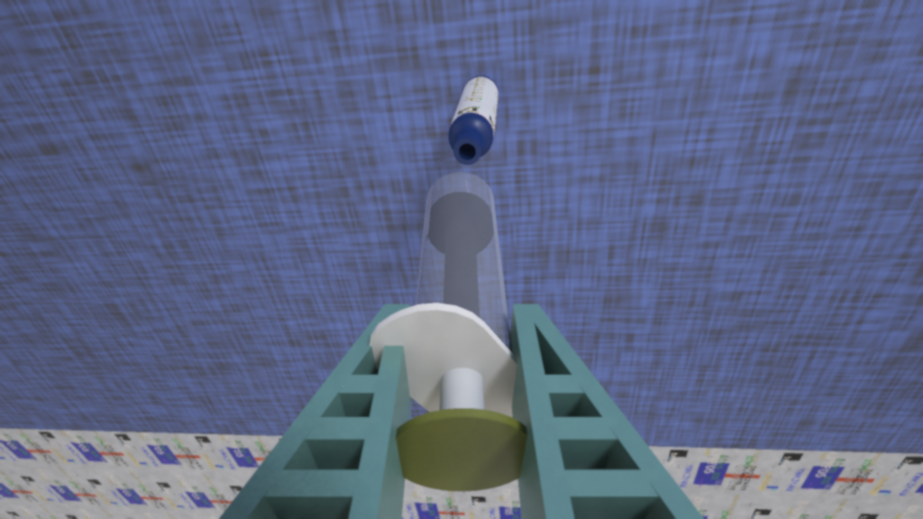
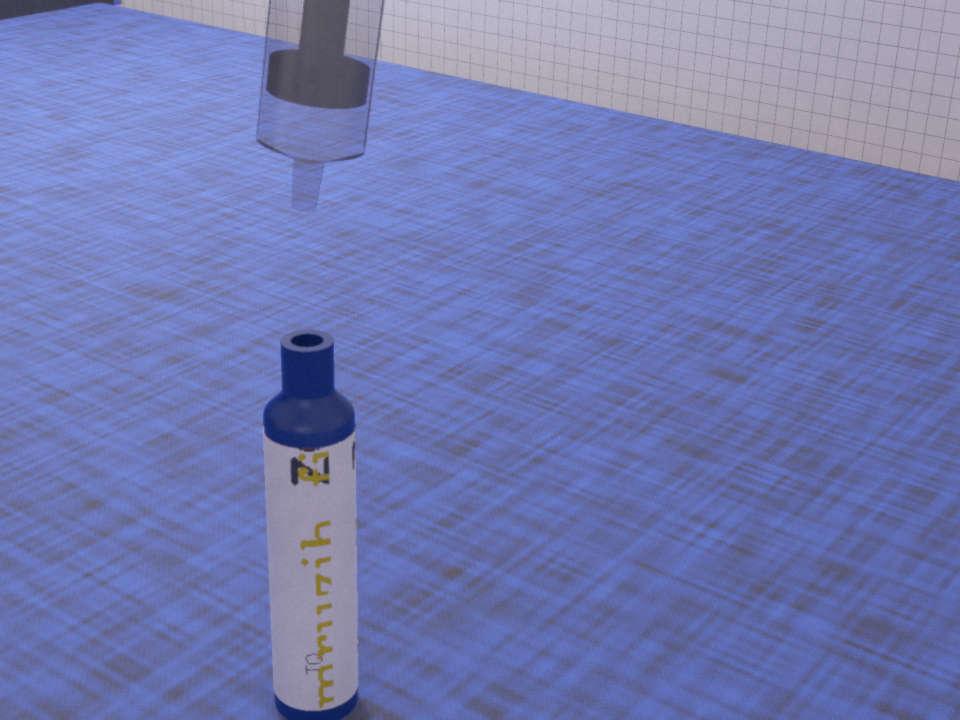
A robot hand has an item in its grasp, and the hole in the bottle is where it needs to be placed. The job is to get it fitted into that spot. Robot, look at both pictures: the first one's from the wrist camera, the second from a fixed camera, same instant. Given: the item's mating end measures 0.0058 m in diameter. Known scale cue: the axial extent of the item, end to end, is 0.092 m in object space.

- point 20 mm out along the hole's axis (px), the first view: (462, 173)
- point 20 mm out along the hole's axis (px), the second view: (304, 244)
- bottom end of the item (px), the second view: (303, 207)
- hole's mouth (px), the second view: (307, 340)
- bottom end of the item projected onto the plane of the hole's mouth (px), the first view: (467, 151)
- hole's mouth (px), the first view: (467, 151)
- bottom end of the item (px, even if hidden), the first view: (460, 182)
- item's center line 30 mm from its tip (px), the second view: (321, 49)
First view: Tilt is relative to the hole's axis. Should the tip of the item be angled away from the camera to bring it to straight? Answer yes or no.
yes
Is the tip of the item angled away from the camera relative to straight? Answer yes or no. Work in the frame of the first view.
no
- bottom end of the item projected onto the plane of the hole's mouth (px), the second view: (307, 340)
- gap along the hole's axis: 27.4 mm
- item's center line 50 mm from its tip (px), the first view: (460, 286)
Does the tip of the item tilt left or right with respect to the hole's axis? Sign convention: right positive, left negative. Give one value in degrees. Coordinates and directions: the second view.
-8
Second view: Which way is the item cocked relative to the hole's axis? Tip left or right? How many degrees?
left, 8 deg
